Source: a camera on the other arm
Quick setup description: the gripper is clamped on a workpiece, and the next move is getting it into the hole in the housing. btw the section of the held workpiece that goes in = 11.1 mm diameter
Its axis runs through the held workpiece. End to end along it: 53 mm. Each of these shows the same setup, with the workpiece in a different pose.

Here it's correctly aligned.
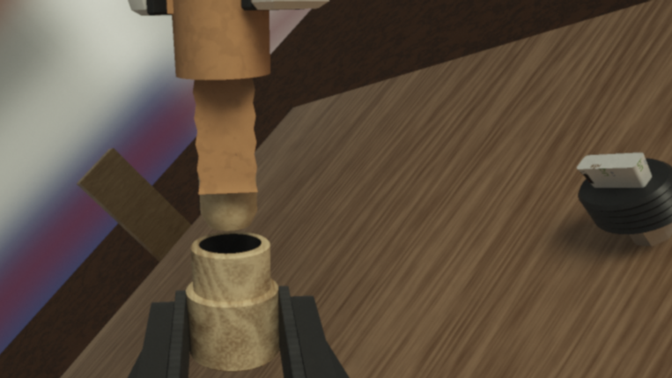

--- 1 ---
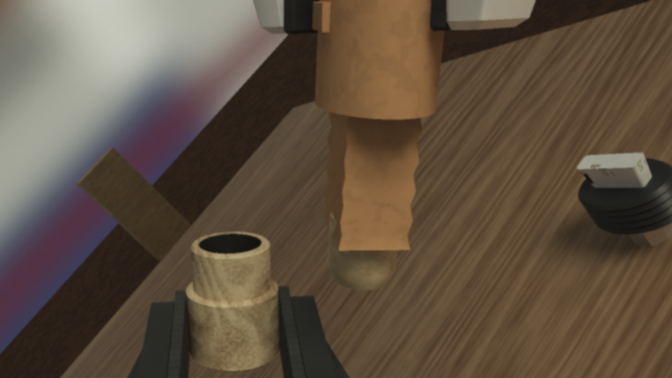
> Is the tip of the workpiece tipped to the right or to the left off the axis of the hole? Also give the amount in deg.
Left, 2°

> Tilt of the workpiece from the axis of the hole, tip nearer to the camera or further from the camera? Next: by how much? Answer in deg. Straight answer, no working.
Further, 2°

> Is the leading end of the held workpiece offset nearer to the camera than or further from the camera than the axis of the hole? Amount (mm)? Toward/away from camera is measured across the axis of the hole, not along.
Nearer, 20.8 mm

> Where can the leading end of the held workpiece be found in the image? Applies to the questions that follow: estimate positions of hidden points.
(360, 279)

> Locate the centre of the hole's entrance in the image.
(230, 243)

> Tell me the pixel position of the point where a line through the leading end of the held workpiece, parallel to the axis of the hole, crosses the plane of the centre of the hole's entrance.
(360, 281)

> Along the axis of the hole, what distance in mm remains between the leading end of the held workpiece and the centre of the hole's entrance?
0.3 mm
